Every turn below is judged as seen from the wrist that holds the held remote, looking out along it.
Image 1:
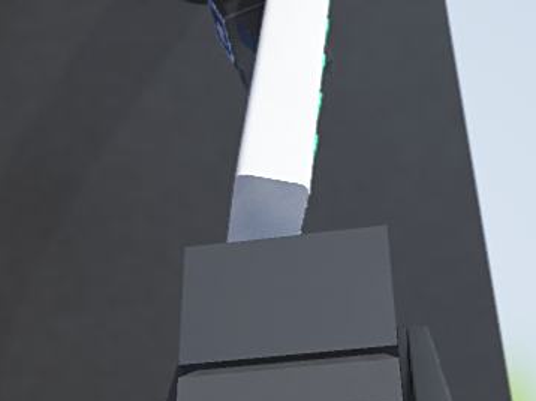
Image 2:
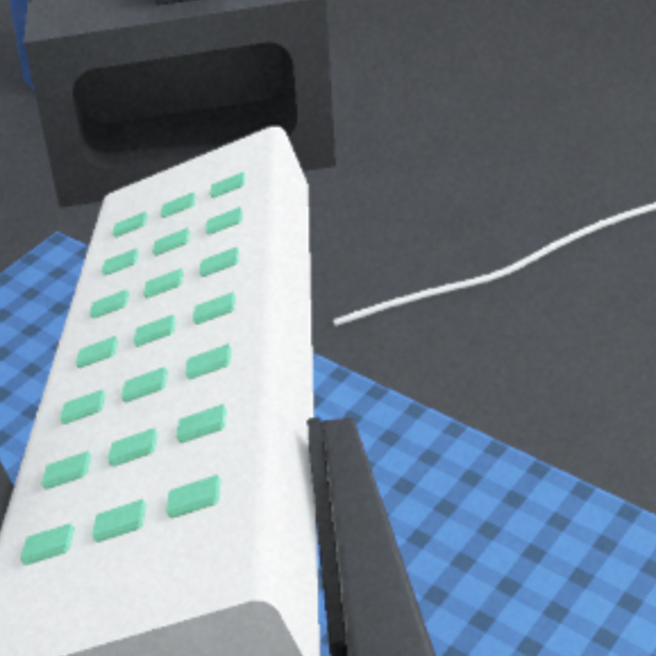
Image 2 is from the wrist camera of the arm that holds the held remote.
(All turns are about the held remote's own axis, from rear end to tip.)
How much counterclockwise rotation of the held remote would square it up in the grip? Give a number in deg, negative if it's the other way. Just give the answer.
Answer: -17
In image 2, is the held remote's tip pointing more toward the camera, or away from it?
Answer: away
